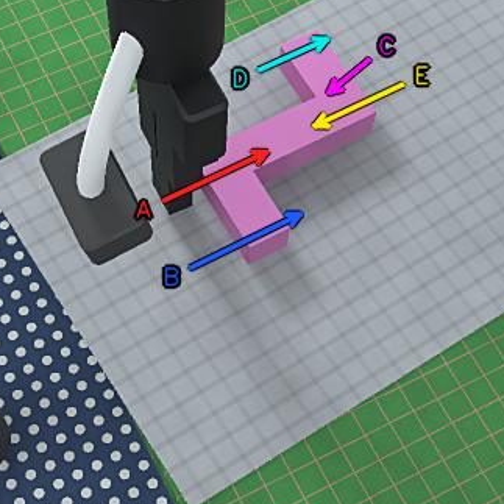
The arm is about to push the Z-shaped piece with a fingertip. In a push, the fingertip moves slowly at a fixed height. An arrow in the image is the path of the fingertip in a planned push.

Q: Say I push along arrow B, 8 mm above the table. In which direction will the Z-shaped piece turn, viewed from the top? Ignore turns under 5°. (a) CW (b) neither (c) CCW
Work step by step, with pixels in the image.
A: The push goes from (190, 267) to (300, 214).
In the image, it goes mostly right.
The center of mass is at (283, 143).
The push's line passes below the center of mass.
Pushing right, below the center of mass, turns it counterclockwise.
Answer: c
